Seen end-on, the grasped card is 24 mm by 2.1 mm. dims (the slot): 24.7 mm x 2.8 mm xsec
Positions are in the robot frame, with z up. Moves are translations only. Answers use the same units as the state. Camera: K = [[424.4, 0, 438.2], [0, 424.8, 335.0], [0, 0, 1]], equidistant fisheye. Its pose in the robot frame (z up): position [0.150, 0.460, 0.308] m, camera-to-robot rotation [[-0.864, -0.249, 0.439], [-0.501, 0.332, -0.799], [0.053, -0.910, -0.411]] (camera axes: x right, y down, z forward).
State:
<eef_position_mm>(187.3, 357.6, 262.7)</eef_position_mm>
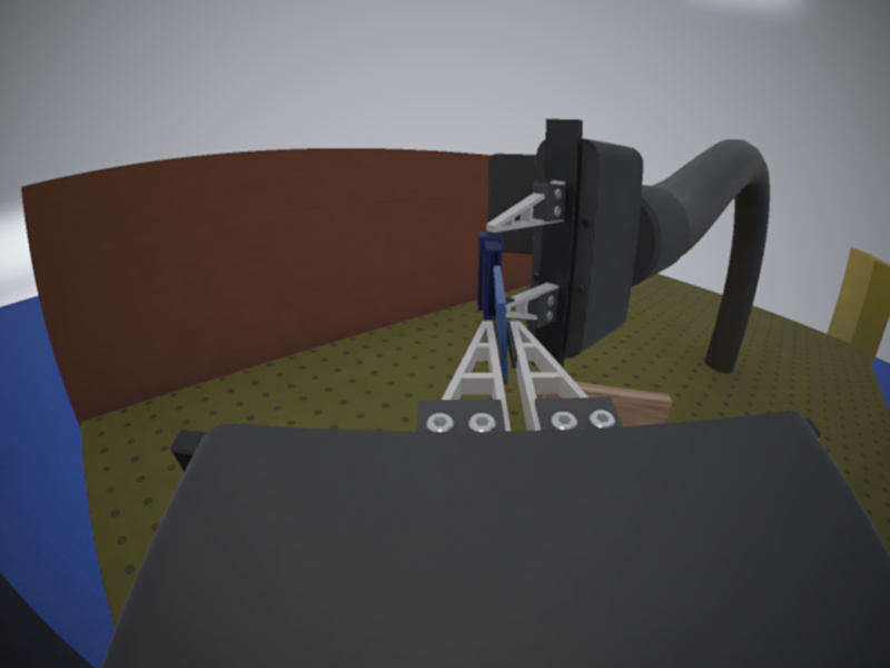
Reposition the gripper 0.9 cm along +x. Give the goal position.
(196.3, 357.6, 262.7)

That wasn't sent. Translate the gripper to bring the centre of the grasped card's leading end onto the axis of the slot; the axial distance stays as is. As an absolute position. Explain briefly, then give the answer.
Now at (187.3, 357.6, 262.7)
Move by (0.3, 0.2, -0.4)
x: 187.3 + 0.3 = 187.6
y: 357.6 + 0.2 = 357.8
z: 262.7 - 0.4 = 262.3
Final answer: (187.6, 357.8, 262.3)
